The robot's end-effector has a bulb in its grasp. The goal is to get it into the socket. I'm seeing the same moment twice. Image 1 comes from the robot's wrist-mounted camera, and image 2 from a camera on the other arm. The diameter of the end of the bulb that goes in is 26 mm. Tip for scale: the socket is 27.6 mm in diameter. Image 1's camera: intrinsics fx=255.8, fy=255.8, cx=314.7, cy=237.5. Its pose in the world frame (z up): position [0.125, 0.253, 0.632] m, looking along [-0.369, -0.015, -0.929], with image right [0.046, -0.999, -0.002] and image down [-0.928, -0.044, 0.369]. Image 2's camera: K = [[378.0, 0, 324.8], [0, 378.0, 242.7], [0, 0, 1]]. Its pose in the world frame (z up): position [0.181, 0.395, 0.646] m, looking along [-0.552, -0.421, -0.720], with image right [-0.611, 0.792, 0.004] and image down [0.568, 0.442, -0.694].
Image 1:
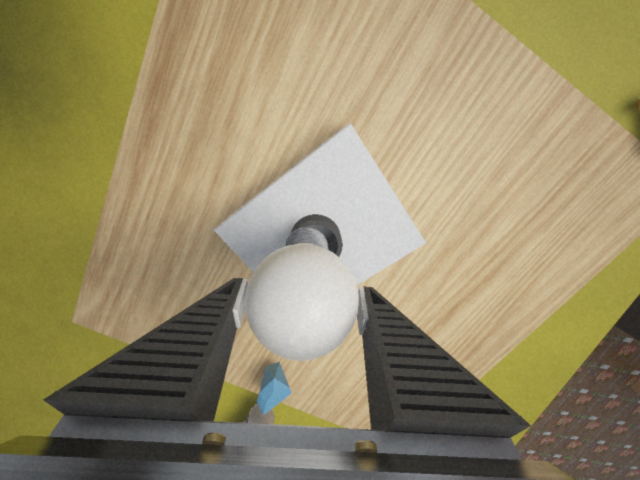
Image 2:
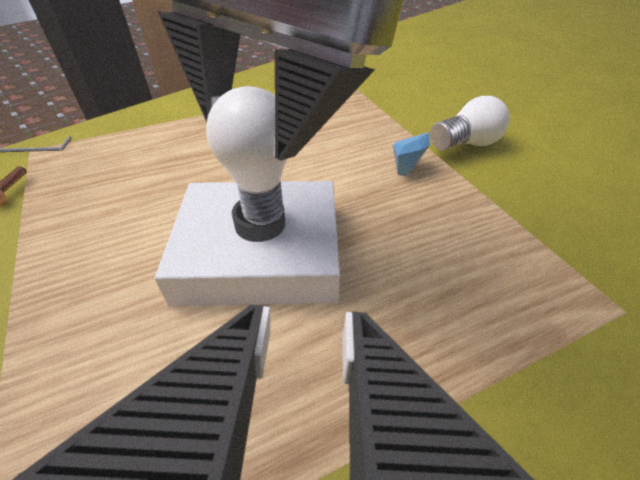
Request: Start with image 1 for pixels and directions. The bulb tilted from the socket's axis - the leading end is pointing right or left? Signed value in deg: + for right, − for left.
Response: 0
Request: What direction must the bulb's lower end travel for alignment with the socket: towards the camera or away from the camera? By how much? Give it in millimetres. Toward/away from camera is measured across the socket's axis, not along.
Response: 0 mm
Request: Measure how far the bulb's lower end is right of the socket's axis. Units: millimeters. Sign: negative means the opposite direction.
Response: -5
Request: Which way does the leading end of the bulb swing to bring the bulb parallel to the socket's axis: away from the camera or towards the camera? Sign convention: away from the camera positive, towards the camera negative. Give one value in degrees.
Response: 0
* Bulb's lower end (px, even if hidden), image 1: [306, 246]
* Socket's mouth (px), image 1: [315, 246]
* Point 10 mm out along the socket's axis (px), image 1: [315, 253]
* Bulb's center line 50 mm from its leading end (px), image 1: [302, 292]
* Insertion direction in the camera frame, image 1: [0.00, -0.37, 0.93]
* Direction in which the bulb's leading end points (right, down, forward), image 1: [0.00, -0.37, 0.93]
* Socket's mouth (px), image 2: [257, 209]
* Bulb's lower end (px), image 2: [263, 211]
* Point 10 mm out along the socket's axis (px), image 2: [255, 197]
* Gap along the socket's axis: 1 mm
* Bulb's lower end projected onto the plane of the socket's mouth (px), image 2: [263, 213]
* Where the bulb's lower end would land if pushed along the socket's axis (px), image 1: [306, 245]
